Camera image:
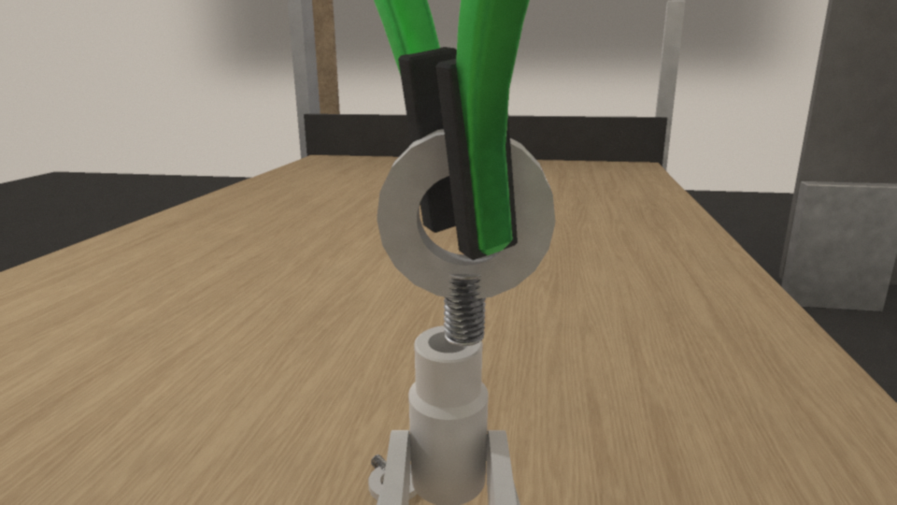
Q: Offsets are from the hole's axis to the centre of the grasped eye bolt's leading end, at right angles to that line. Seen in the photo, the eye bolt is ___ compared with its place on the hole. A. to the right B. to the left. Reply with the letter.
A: A
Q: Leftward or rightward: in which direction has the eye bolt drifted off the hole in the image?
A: Rightward
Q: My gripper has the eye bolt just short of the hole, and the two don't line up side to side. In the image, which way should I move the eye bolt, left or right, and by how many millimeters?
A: Left, 3.1 mm
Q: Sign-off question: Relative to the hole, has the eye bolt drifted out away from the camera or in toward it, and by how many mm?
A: In toward the camera, 4.6 mm
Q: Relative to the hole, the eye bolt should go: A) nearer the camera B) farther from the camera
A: B
